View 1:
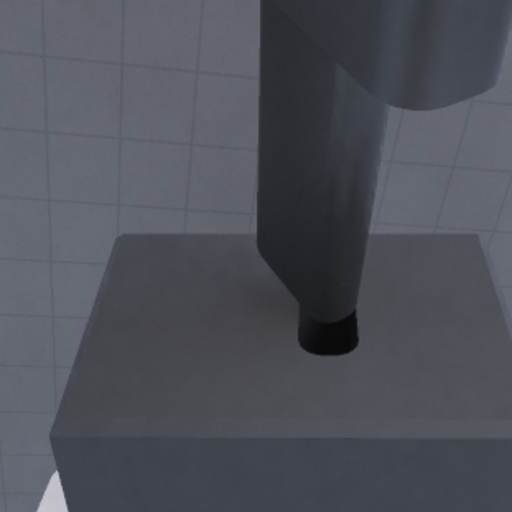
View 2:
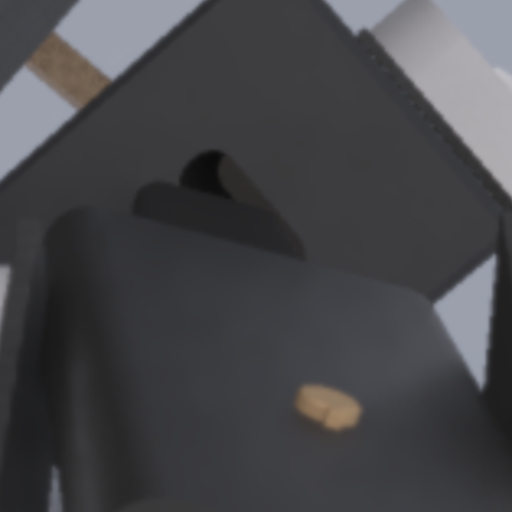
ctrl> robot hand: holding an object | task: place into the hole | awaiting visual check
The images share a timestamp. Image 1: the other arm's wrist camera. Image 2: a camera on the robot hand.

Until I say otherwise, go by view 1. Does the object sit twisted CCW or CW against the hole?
It sits twisted 33° CCW.

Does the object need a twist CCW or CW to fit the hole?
It needs a 33° twist CW.

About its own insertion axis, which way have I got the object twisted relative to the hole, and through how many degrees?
Counterclockwise, through 33 degrees.

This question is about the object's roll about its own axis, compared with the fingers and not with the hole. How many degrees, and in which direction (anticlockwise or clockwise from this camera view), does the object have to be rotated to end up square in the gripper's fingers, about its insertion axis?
18°, anticlockwise

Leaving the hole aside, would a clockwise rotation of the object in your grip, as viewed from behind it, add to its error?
Yes

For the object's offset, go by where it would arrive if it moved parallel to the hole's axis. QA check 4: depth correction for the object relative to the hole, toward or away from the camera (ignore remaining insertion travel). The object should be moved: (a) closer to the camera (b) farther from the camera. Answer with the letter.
a

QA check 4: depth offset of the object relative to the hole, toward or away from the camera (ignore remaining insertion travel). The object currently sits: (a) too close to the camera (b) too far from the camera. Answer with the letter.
b

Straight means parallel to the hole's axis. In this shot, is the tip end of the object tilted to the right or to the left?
It's tilted to the left.

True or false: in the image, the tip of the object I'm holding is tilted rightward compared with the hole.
False

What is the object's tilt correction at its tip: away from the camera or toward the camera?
The tip needs 15° toward the camera.

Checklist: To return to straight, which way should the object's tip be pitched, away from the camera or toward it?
The tip should be pitched 15° toward the camera.

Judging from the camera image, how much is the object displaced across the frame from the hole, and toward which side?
1.5 mm toward the left
